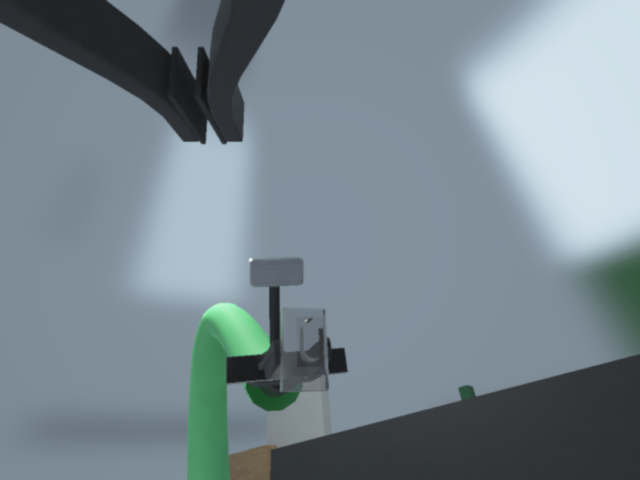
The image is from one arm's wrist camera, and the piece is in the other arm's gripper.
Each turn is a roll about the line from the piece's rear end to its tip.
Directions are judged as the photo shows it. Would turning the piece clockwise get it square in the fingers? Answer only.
no
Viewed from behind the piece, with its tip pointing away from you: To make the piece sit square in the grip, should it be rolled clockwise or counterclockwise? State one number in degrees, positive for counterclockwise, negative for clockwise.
-5
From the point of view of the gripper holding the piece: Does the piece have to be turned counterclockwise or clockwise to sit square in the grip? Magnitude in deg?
clockwise, 5 degrees
